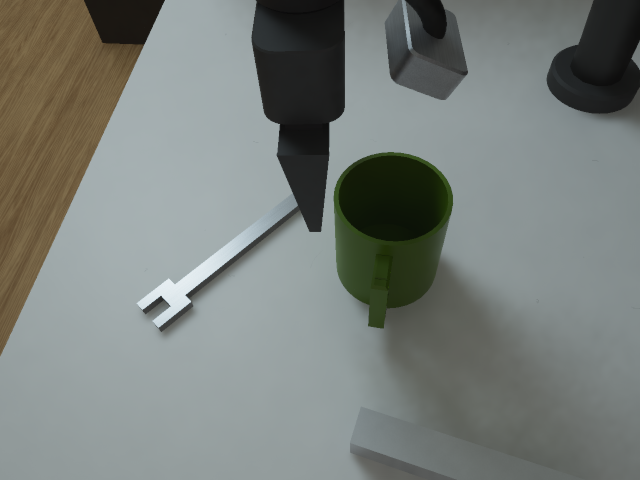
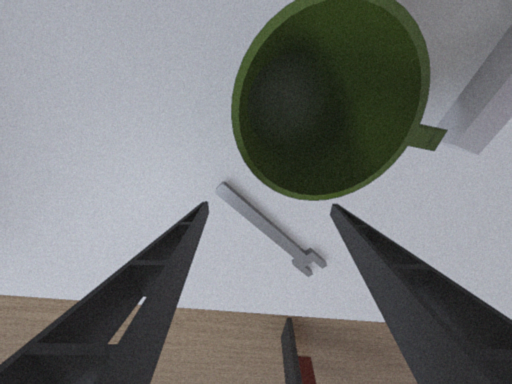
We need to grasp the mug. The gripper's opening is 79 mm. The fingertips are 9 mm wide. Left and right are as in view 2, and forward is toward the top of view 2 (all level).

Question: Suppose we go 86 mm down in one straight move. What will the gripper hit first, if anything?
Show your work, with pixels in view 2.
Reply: Path of the gripper's tip: [269, 208] to [264, 165]
Height above the table: 80 mm to -6 mm
After 80 mm, a finger hits the table at [306, 164].
Answer: The table
